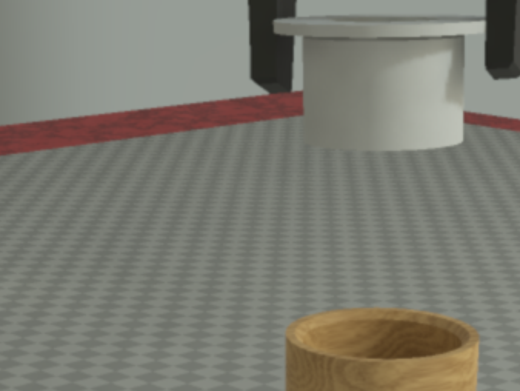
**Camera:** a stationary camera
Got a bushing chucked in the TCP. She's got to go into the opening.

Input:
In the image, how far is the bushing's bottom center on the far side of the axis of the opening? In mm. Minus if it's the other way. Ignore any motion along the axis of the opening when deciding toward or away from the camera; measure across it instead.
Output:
-2.9
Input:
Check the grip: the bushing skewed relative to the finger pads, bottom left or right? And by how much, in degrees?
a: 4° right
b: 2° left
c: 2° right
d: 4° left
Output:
d
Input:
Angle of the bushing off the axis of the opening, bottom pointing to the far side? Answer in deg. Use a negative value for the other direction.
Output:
-2
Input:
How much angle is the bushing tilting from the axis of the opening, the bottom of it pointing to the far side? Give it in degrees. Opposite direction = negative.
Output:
-2
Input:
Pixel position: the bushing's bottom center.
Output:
(383, 140)
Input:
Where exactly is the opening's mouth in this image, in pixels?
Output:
(382, 333)
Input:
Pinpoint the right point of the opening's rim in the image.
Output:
(461, 335)
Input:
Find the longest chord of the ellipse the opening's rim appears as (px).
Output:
159
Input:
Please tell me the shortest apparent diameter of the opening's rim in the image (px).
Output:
44
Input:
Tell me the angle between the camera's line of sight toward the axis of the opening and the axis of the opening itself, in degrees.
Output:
74
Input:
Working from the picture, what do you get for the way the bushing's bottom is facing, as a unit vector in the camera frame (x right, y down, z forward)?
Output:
[0.01, 0.94, 0.35]
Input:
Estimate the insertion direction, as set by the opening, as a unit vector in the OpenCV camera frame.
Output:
[-0.02, 0.92, 0.39]
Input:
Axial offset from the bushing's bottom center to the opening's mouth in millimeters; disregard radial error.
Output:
38.1 mm
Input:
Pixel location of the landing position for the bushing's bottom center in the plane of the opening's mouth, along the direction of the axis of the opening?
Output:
(377, 337)
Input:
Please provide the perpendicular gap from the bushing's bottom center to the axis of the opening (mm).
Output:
3.0
